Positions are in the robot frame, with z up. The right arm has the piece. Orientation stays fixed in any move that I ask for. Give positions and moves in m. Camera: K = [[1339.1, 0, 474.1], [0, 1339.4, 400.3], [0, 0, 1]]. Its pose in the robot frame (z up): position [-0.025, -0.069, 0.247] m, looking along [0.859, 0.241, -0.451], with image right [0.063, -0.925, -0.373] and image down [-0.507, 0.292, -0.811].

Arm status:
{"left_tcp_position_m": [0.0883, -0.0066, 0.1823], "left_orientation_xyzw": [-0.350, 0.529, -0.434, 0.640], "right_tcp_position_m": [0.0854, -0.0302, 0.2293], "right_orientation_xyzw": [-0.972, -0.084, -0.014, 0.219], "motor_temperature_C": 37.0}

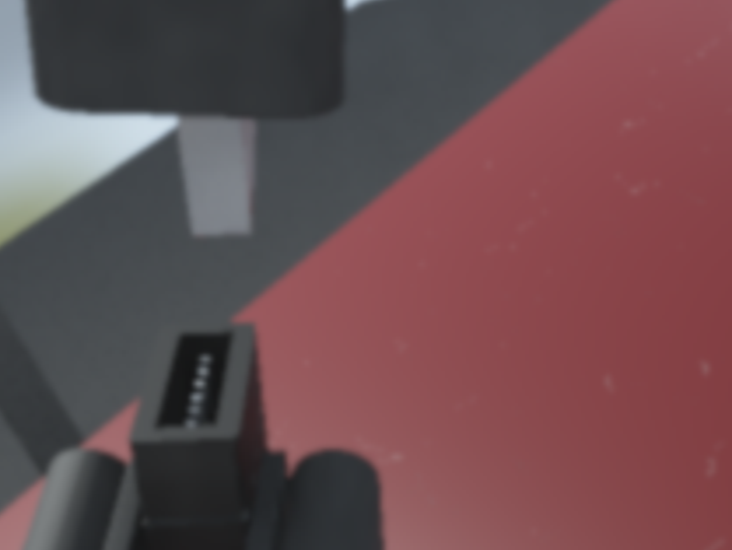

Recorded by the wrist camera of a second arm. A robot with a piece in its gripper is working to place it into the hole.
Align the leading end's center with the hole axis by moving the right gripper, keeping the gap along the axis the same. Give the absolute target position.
[0.0831, -0.0260, 0.2309]

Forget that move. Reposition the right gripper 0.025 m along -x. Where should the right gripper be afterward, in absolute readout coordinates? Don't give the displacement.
[0.0604, -0.0302, 0.2293]
